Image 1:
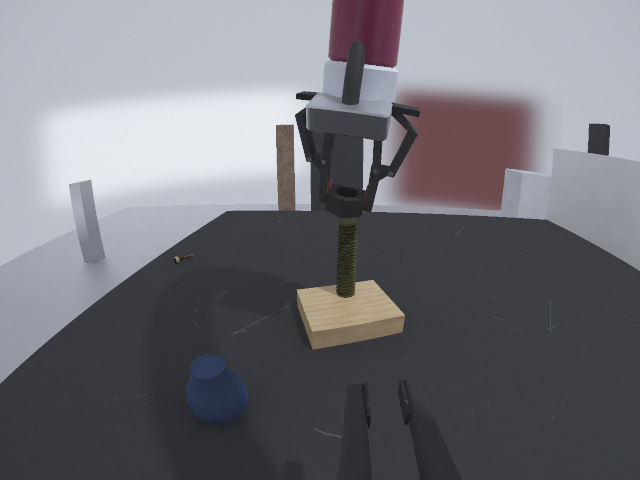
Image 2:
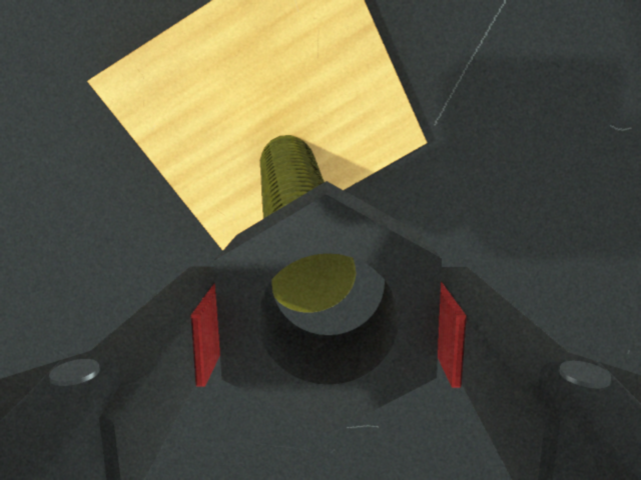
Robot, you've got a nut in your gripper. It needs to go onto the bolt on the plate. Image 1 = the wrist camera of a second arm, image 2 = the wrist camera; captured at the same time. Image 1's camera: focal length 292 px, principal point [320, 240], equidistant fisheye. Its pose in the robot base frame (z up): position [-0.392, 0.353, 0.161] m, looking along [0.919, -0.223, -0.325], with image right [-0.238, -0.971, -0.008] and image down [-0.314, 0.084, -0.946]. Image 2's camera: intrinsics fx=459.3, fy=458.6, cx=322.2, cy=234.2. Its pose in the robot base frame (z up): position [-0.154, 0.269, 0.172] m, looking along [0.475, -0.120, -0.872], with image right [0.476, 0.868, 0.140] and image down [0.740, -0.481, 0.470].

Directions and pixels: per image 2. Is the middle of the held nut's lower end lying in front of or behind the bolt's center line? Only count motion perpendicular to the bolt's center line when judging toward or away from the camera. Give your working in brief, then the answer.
Image 2: leading end at [328, 282], bolt at [312, 278]
Image 1: leading end at [345, 208], bolt at [347, 221]
Let g be the gap along the axis, d the offset away from image 2's camera, and s the offset to the right in image 2
s ≈ 3.3 mm
In image 2 it looks 1.7 mm out along the axis: 0.56 g + 0.83 d - 0.02 s = 1.7
In image 1 it looks 13.9 mm out along the axis: 0.96 g + 0.26 d - 0.01 s = 13.9
Solving: g = 17.1 mm, d = -9.4 mm
Answer: in front
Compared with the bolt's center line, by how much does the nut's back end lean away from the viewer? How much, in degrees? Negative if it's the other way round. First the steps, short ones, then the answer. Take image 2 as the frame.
Leading end at [328, 282]
20 mm back along its center line: [328, 320]
If it were straight, that would be at [344, 345]
The difference has a component of 25.0 px toward the viewer
At about 4.33 px/mm, that's 25.0 / 4.33 = 5.8 mm
Its back end leans asin(5.8 / 20) = 17° that way, so its leading end points away from the viewer
Answer: -17
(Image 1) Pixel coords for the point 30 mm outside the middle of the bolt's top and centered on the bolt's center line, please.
[348, 195]
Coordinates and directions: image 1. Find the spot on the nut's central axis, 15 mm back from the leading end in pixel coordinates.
[346, 196]
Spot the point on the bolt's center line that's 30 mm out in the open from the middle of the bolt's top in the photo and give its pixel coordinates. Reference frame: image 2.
[330, 360]
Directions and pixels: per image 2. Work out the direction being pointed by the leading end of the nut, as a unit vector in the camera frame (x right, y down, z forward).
[0.01, -0.22, 0.97]
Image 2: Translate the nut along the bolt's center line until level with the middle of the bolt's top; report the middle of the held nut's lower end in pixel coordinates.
[317, 244]
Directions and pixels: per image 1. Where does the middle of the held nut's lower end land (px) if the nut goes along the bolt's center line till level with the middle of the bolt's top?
[344, 223]
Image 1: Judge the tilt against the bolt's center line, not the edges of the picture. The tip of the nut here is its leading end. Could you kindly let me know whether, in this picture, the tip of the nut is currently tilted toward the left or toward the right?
The tip is tilted toward the left.
